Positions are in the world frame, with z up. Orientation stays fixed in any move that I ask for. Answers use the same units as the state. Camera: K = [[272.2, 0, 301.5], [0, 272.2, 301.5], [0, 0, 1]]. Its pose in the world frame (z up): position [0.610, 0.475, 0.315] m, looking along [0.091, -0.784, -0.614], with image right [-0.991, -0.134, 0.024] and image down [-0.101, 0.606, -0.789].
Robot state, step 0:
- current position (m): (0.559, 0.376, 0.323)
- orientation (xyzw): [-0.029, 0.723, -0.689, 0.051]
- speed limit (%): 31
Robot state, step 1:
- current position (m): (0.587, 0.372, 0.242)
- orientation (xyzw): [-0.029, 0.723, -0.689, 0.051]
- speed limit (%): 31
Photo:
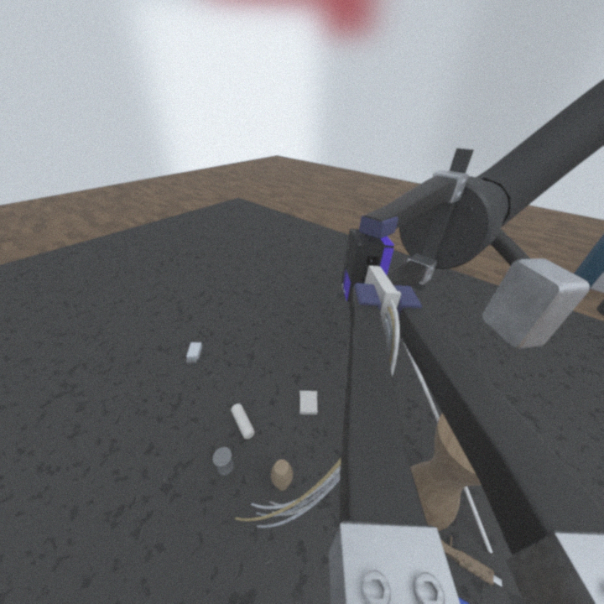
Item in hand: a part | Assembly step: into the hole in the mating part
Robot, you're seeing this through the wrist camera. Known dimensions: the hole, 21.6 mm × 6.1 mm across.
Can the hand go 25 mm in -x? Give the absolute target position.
(0.562, 0.372, 0.242)

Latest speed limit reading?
31%

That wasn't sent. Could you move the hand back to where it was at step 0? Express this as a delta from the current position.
(-0.028, 0.004, 0.081)
